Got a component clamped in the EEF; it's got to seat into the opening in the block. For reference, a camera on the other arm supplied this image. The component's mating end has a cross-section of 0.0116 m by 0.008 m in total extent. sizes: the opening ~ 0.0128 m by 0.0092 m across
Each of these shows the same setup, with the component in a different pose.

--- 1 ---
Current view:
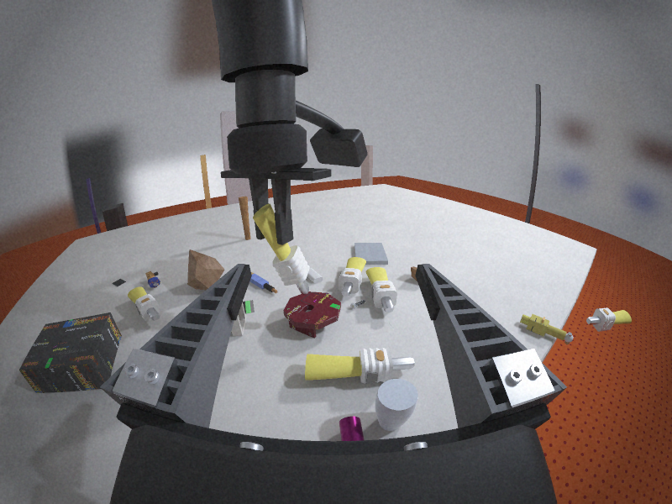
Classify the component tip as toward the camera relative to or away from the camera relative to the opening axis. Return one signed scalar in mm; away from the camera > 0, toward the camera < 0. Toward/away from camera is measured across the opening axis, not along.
-6
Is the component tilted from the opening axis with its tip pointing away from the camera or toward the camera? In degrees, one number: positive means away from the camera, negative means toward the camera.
5
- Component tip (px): [306, 291]
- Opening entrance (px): [308, 308]

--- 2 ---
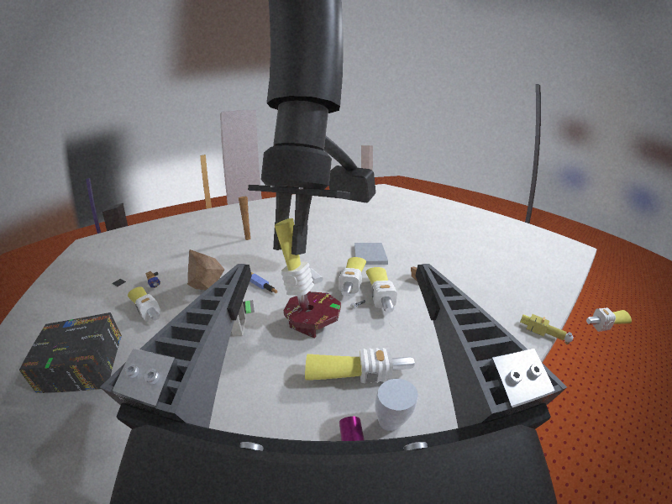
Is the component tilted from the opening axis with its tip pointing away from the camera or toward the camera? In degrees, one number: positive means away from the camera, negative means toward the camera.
-6
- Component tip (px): [304, 306]
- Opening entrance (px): [308, 308]

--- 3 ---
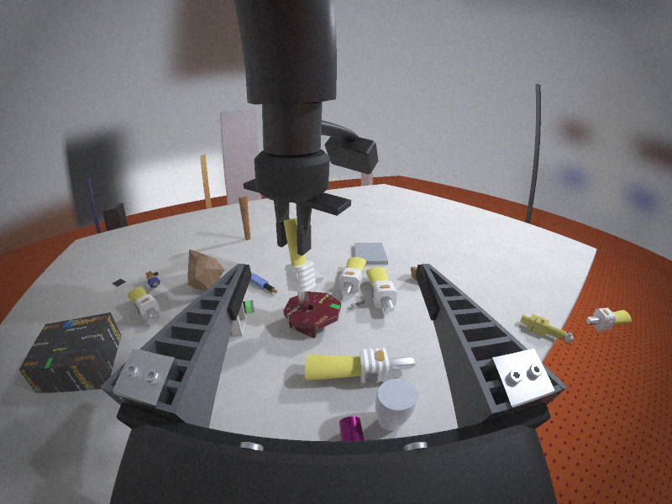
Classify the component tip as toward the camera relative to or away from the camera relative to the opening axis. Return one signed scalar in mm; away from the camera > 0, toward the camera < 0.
3
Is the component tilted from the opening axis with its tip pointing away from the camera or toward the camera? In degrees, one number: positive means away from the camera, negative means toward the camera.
-12
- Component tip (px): [304, 305]
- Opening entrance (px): [308, 308]

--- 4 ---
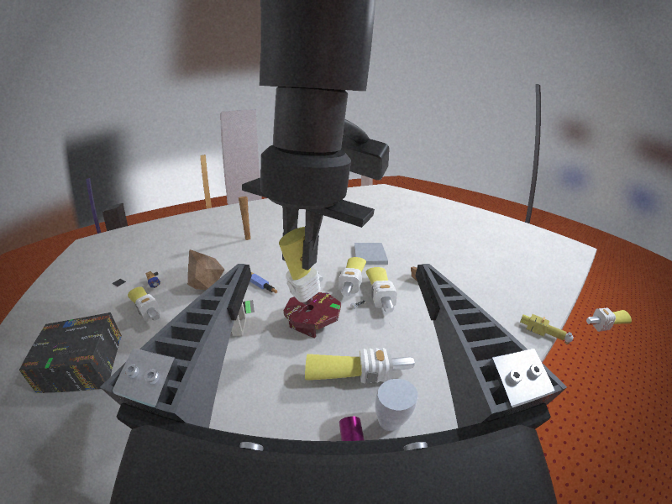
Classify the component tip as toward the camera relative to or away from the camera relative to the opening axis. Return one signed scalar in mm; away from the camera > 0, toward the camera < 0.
2
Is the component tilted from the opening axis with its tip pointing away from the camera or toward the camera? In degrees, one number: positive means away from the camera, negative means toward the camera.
21
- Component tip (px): [307, 301]
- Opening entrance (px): [308, 308]

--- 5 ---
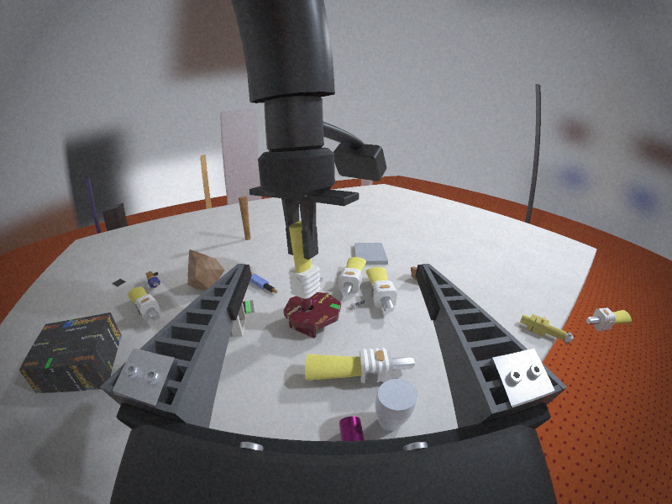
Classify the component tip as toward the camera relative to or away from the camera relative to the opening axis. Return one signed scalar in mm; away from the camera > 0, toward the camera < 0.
1
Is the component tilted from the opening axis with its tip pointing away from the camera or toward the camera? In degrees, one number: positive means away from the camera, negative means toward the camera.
0
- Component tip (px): [306, 307]
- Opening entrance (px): [308, 308]

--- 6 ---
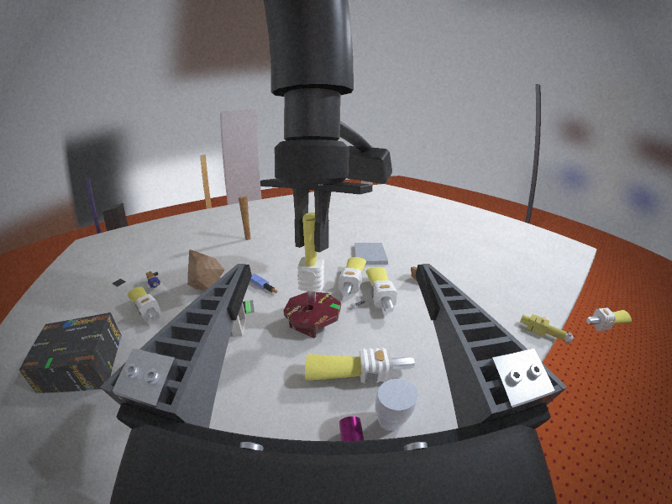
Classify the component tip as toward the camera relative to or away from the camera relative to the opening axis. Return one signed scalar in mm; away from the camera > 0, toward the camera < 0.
2
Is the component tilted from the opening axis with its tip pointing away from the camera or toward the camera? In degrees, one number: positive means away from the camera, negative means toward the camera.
0
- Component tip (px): [311, 301]
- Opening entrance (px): [308, 308]

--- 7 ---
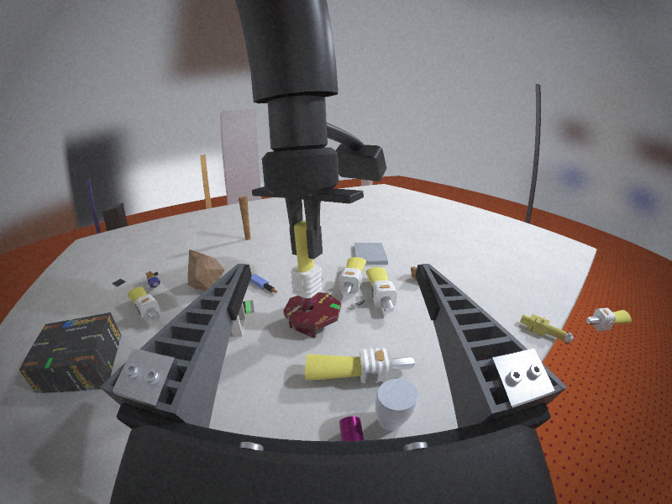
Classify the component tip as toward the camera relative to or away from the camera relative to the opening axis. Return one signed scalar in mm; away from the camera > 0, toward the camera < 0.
1
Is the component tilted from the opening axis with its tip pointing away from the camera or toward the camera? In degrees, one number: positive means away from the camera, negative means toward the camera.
0
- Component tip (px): [307, 307]
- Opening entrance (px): [308, 308]

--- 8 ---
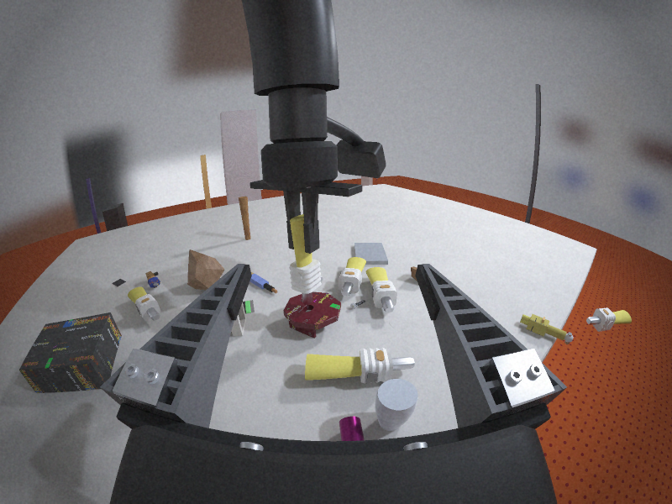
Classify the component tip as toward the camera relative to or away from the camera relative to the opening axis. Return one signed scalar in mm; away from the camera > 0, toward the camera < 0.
0
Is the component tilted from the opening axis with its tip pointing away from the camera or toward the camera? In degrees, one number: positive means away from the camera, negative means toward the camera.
0
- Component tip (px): [307, 303]
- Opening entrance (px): [308, 308]
